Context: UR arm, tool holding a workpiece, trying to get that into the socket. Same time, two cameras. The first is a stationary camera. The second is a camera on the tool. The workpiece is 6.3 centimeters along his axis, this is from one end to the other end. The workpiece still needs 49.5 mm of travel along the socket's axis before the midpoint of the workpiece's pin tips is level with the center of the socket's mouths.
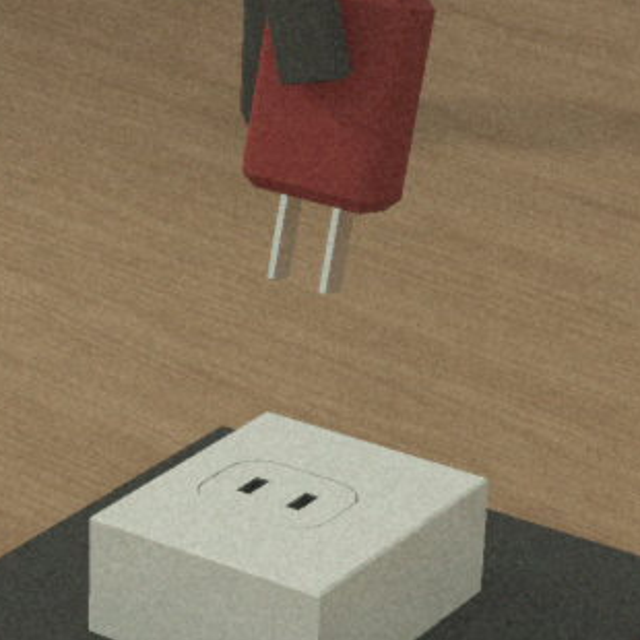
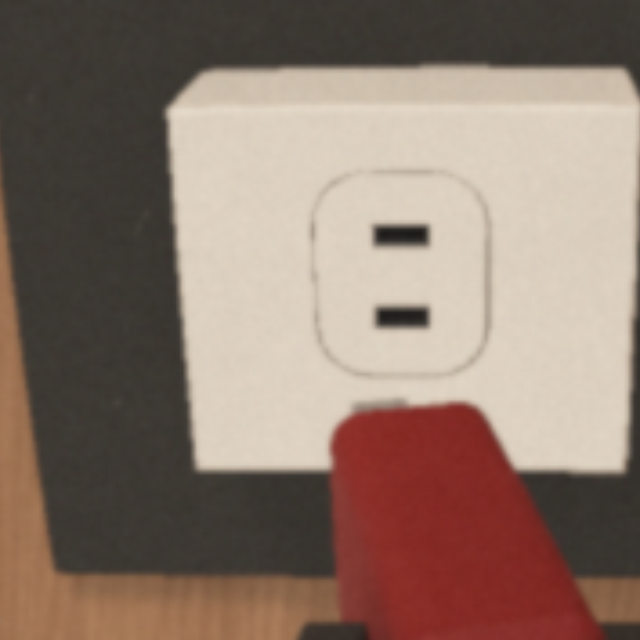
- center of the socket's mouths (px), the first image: (277, 493)
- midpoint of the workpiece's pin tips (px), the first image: (303, 286)
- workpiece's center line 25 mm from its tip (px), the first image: (323, 168)
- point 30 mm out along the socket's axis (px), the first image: (282, 366)
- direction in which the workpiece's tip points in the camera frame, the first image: [-0.14, 0.95, 0.28]
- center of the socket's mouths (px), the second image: (401, 276)
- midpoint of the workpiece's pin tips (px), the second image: (379, 454)
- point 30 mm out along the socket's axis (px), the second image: (388, 355)
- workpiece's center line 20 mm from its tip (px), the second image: (410, 539)
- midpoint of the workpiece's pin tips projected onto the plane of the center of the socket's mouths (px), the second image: (402, 304)
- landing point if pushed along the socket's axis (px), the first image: (294, 498)
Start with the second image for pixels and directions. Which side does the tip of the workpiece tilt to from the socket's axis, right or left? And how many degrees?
13° left
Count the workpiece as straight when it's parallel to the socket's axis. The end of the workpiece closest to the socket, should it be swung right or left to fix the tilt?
It should be swung right.
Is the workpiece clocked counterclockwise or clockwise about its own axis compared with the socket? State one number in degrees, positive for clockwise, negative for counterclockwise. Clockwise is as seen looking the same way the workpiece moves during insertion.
0
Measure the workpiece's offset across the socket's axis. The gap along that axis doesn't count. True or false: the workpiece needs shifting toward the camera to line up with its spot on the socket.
True
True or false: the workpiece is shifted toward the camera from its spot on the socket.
False
